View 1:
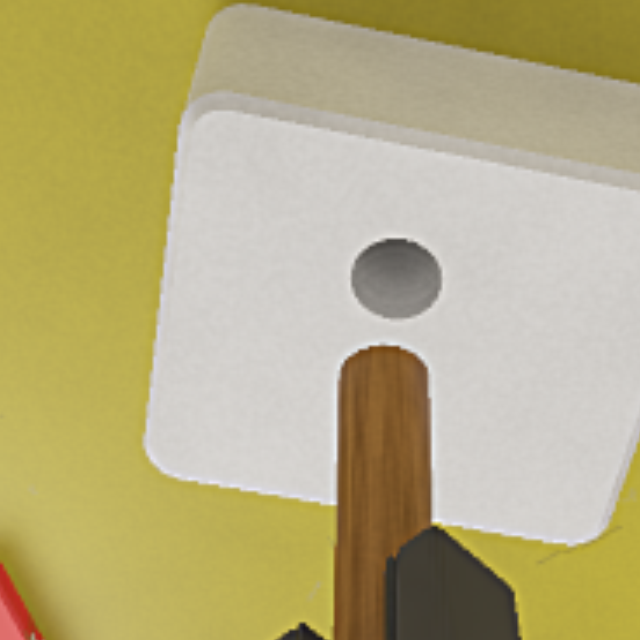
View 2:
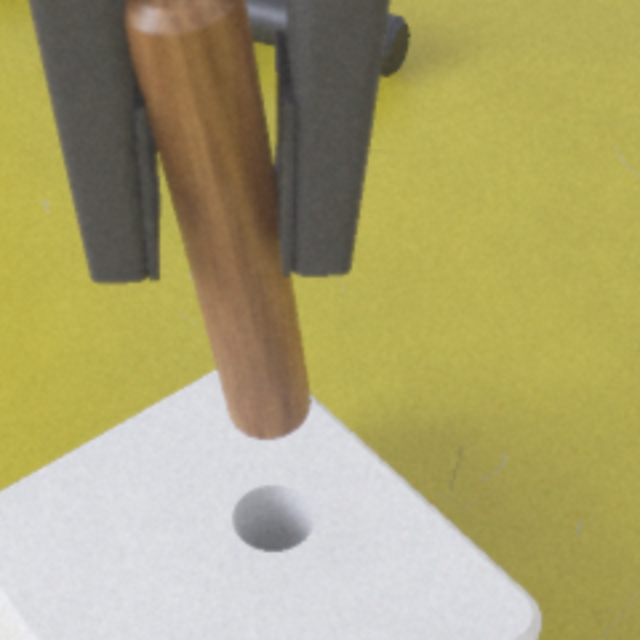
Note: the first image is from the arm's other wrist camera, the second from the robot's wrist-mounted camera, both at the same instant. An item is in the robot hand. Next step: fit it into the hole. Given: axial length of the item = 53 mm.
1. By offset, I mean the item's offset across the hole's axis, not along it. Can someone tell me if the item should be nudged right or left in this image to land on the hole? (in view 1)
It should be nudged right.

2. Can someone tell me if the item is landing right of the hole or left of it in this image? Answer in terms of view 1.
It's landing left of it.

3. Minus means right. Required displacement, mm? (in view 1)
-0.7 mm

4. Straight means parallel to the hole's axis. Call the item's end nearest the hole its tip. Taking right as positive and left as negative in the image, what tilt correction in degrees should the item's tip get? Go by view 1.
3°

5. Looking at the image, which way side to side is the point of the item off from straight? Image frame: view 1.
Left

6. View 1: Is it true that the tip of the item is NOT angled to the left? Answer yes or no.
no

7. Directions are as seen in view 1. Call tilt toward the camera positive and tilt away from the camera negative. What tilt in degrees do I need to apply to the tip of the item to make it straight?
-10°

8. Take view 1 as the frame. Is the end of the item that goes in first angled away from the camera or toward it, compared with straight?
toward
